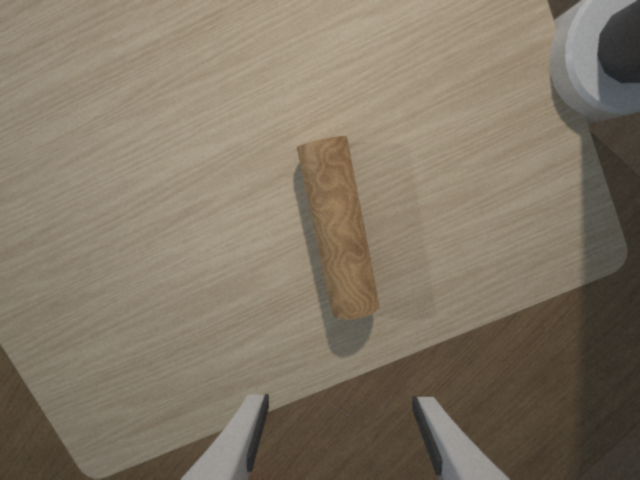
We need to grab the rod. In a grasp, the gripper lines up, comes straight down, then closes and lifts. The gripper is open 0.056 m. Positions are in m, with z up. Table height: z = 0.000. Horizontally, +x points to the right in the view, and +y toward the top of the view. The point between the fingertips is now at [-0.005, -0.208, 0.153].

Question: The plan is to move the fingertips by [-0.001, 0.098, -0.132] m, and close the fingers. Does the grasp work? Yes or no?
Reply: Yes
